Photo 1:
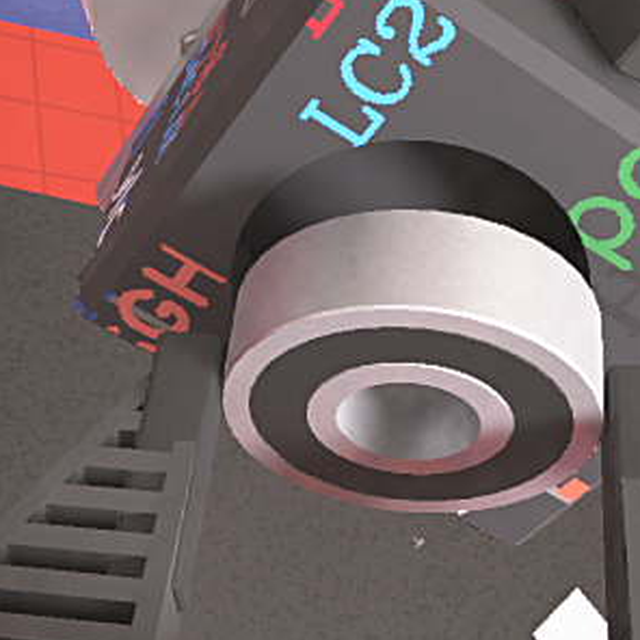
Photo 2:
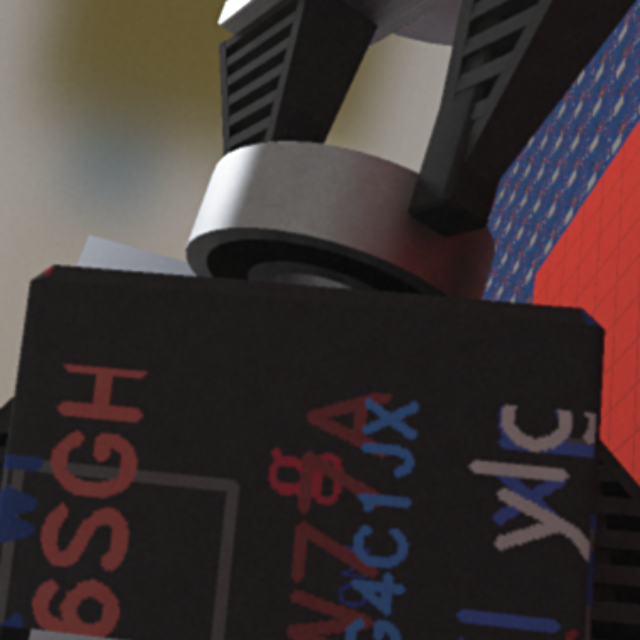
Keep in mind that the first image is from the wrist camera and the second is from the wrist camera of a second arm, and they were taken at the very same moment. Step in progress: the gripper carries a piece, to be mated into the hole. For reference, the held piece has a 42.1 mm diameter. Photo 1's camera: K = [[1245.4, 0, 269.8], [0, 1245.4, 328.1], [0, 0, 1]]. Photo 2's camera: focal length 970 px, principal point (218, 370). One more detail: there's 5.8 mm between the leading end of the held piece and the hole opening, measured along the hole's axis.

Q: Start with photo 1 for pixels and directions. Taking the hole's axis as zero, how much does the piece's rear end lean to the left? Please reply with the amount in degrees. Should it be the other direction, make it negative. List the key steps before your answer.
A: Leading end at (414, 330)
10 mm back along its center line: (409, 402)
If it were straight, that would be at (412, 389)
The difference has a component of 2.6 px to the left
At about 9.04 px/mm, that's 2.6 / 9.04 = 0.3 mm
Its rear end leans asin(0.3 / 10) = 2° that way, so its leading end points to the right
So: 2

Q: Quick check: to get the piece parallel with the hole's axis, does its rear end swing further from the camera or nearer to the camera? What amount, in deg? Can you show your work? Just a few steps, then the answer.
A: If it were straight, the piece would be seen about 40° from end-on
It's seen about 54° from end-on
Its rear end leans 54 - 40 = 14° further from the camera, so its leading end points nearer to the camera
So: nearer, 14°

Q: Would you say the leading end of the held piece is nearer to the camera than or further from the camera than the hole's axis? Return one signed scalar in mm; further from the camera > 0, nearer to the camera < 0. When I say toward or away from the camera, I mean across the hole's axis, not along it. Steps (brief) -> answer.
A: Photo 1: leading end at (414, 330), hole at (407, 293)
Photo 2: leading end at (324, 299), hole at (320, 337)
Let g be the gap along the axis, d the offset away from photo 1's camera, and s the offset to the right in photo 1
s ≈ 1.1 mm
In photo 1 it looks 4.3 mm out along the axis: 0.62 g + 0.78 d = 4.3
In photo 2 it looks 5.5 mm out along the axis: 0.98 g - 0.11 d - 0.16 s = 5.5
Solving: g = 5.9 mm, d = 0.8 mm
So: 0.8

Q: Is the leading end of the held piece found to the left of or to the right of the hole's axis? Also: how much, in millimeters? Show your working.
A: Leading end at (414, 330), hole at (407, 293)
Gap along the axis ≈ 5.8 mm
Pushed straight in, it lands at (416, 299)
Its miss has a component of 9.0 px to the right
Scale that way ≈ 8.38 px/mm
Offset = 9.0 / 8.38 = 1.1 mm
So: right, 1.1 mm
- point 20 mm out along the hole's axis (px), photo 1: (402, 409)
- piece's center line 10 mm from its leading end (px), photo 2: (345, 236)
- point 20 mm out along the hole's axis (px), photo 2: (333, 200)
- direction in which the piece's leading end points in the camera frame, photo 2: [-0.32, 0.92, -0.23]
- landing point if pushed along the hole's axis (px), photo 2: (321, 339)
